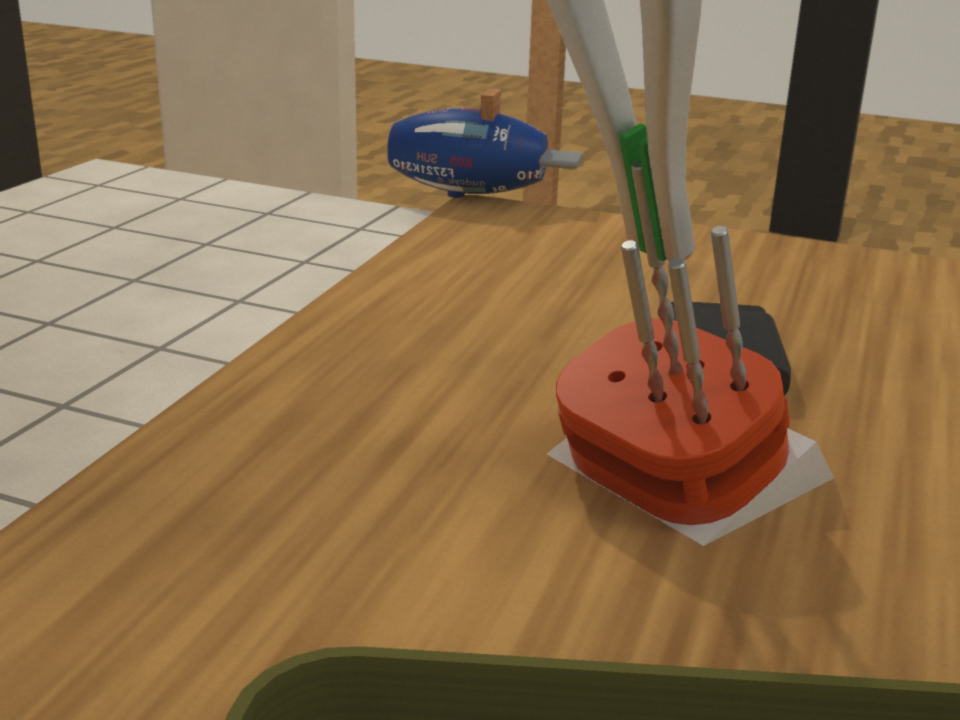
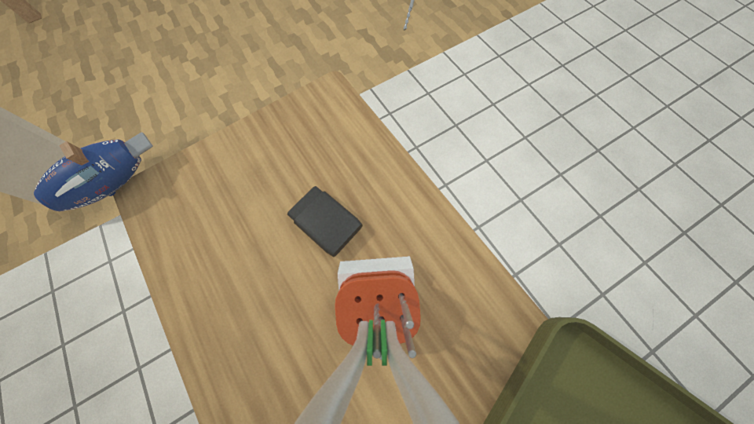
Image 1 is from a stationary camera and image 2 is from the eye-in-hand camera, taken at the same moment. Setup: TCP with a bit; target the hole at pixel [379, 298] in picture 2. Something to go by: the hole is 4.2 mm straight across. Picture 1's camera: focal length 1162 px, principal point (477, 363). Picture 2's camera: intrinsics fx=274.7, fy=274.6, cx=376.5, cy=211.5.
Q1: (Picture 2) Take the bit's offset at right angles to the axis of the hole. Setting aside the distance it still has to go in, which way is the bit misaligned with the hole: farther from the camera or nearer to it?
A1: Farther
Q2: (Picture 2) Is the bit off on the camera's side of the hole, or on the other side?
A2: the other side
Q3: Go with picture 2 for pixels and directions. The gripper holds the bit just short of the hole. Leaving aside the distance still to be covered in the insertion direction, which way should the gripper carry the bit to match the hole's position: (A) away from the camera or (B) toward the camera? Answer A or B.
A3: B
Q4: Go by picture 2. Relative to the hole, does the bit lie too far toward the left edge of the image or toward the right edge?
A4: It lies too far toward the left edge.
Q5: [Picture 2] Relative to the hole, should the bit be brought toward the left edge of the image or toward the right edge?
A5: It should be brought toward the right edge.
